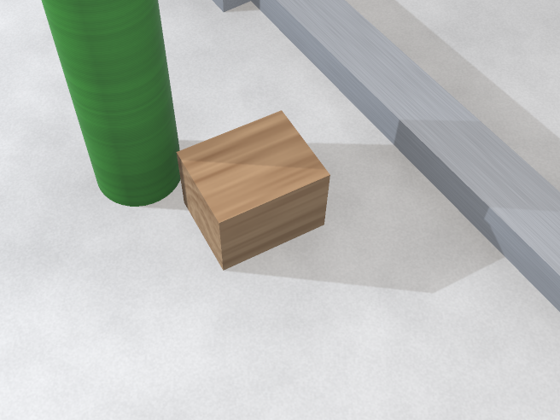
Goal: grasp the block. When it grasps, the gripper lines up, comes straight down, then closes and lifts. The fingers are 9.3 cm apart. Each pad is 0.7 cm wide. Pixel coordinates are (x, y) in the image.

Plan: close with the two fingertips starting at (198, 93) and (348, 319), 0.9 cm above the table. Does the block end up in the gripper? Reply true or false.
true
